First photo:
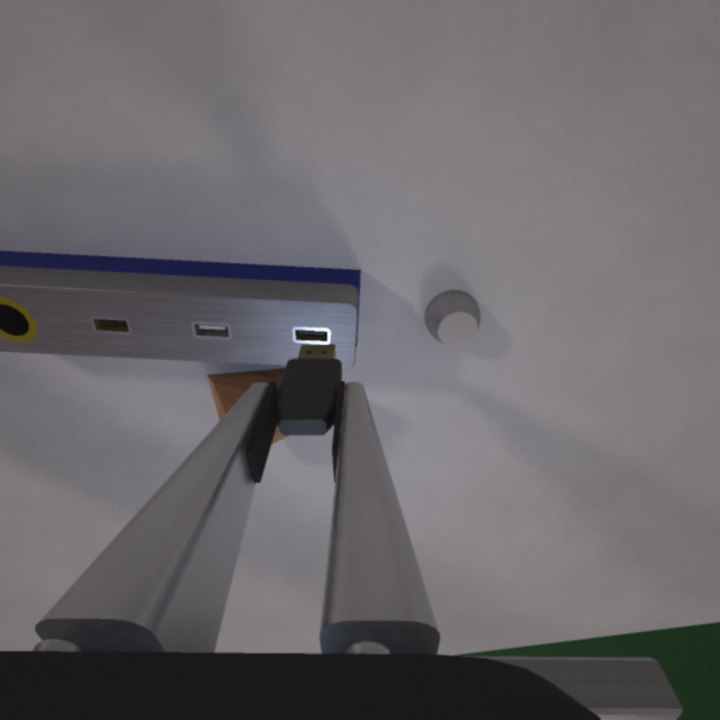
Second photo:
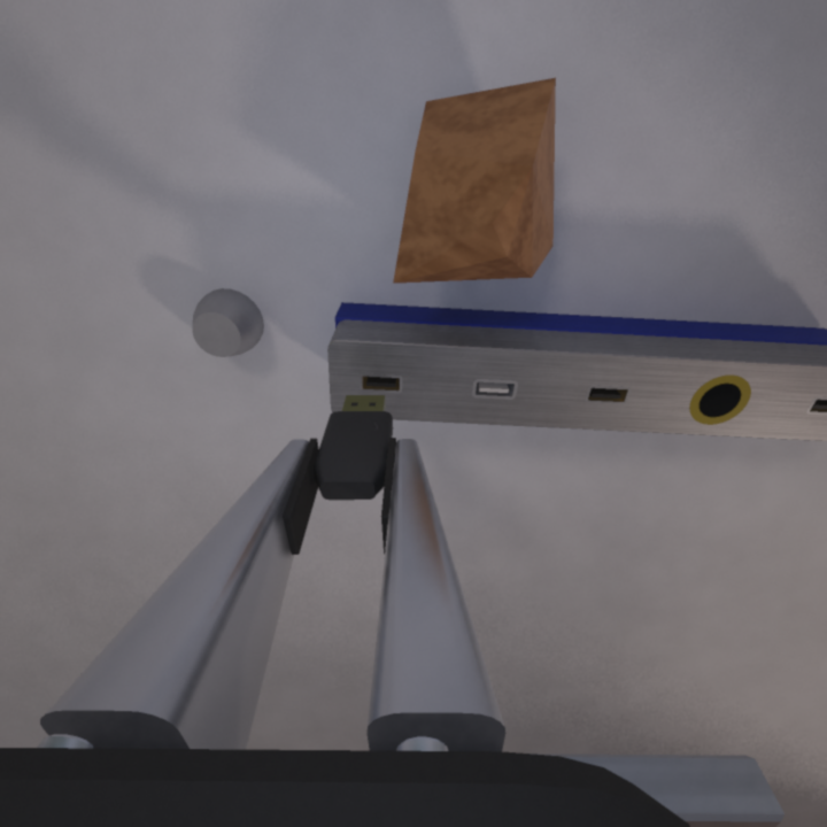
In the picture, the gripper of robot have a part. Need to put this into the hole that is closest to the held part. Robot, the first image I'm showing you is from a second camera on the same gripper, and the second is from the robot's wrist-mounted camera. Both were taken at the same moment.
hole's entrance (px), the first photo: (311, 335)
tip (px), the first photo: (318, 349)
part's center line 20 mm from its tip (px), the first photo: (312, 382)
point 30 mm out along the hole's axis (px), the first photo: (300, 381)
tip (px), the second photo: (366, 401)
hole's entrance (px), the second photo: (380, 383)
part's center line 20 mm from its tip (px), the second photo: (358, 438)
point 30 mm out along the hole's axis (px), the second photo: (372, 435)
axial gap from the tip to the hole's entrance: 10.9 mm
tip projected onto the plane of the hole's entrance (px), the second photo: (369, 384)
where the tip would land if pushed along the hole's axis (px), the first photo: (321, 334)

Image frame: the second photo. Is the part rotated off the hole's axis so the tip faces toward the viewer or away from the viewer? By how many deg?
0°

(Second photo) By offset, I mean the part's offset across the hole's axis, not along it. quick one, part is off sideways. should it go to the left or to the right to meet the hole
to the right

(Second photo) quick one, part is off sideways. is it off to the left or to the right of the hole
to the left

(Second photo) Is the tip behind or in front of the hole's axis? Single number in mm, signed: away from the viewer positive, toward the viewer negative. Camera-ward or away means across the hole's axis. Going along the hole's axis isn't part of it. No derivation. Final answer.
1.1

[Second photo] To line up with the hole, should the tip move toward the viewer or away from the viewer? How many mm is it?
toward, 1.1 mm

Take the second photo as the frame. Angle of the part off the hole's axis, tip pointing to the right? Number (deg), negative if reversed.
0

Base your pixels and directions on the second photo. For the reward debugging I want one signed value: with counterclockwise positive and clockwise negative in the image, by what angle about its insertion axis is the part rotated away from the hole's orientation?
4°

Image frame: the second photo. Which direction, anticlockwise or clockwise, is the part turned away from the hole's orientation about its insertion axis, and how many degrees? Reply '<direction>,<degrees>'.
anticlockwise,4
